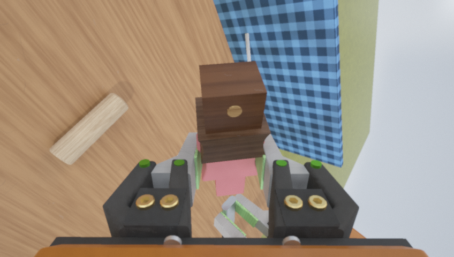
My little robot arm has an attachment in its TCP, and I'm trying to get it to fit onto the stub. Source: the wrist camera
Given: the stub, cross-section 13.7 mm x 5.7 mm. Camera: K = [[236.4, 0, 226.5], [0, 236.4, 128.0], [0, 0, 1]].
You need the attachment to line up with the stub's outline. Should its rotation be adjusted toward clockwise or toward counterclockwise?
It should be adjusted toward counterclockwise.
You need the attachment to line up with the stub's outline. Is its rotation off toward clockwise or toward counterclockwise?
It's off toward clockwise.
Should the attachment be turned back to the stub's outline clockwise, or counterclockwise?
counterclockwise
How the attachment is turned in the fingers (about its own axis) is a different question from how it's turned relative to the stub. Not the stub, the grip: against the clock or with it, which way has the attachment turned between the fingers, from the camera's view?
against
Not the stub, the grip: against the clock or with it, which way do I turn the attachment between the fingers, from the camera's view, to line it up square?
with
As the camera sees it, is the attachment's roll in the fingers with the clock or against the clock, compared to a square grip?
against the clock
